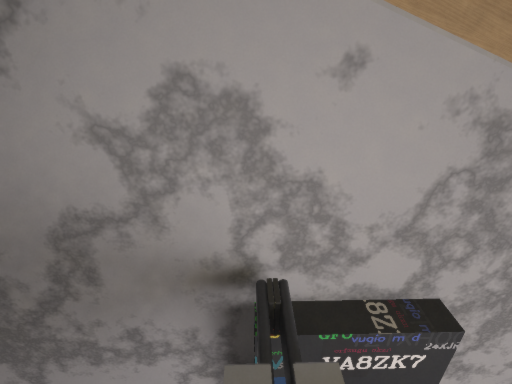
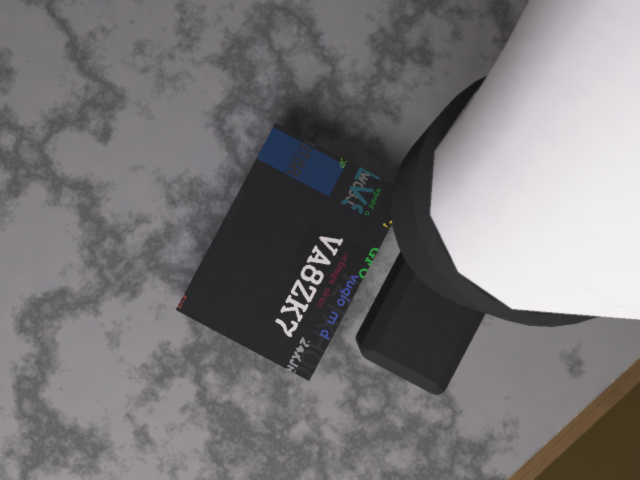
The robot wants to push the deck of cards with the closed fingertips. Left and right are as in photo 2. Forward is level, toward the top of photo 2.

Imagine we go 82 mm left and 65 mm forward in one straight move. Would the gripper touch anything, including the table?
Yes
